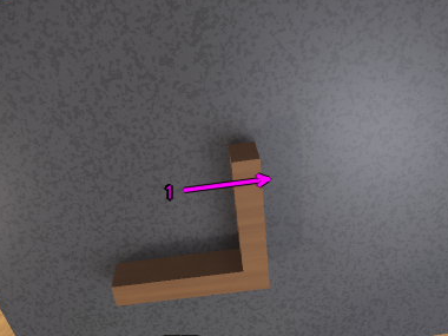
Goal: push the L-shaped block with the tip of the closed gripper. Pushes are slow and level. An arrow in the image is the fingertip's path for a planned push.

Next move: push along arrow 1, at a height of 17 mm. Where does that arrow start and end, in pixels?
From (185, 190) to (268, 179)

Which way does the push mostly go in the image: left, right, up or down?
right

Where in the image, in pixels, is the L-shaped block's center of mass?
(214, 248)

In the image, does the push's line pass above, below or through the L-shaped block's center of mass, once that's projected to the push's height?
Above it

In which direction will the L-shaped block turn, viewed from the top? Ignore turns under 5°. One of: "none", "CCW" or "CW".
CW
